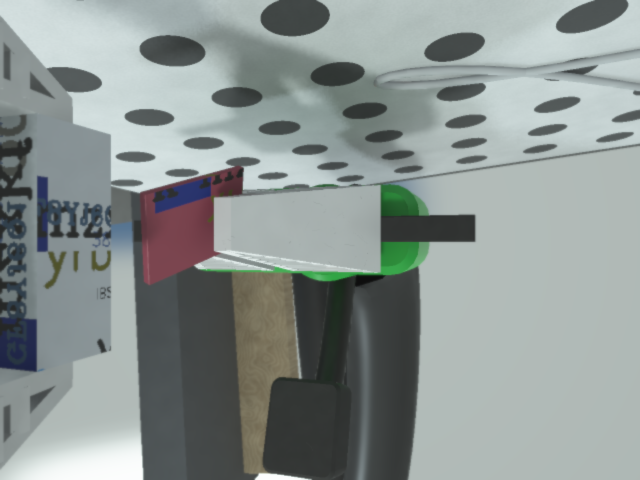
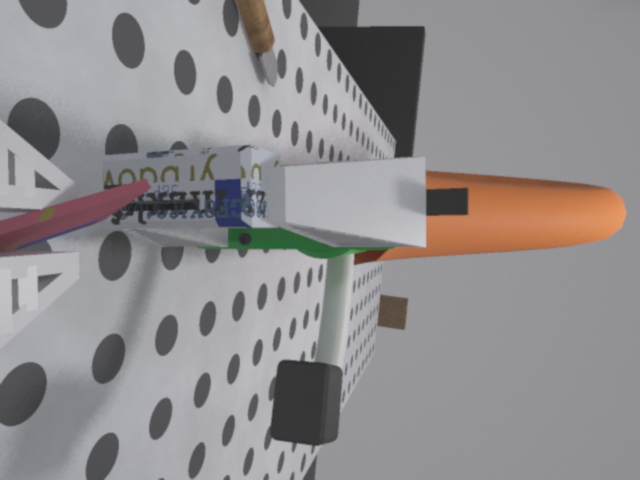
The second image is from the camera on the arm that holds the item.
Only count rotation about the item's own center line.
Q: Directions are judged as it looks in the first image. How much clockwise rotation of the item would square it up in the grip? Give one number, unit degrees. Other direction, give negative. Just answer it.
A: -16
